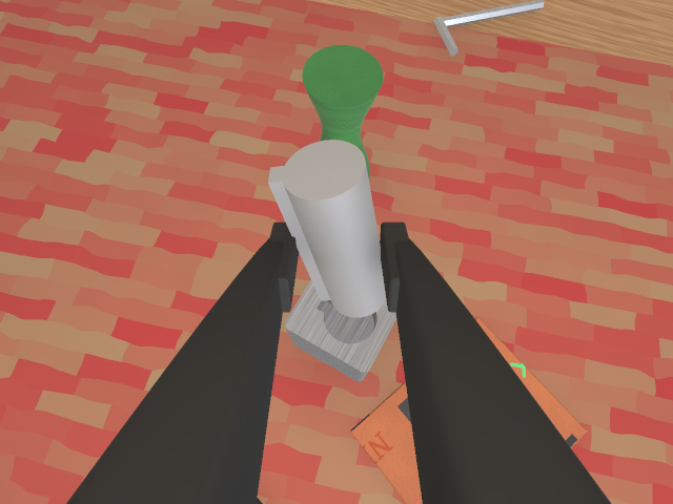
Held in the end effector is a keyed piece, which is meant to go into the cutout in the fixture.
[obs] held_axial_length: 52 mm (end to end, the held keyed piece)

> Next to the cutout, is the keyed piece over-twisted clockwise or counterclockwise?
counterclockwise

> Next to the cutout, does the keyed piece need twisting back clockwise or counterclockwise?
clockwise

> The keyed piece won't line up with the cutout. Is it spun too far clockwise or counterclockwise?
It's spun 30° too far counterclockwise.

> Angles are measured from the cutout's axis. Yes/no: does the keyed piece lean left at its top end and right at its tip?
yes

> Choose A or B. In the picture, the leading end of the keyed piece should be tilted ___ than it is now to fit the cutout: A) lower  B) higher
B

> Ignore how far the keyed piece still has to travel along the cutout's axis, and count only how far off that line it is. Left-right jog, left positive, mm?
1 mm
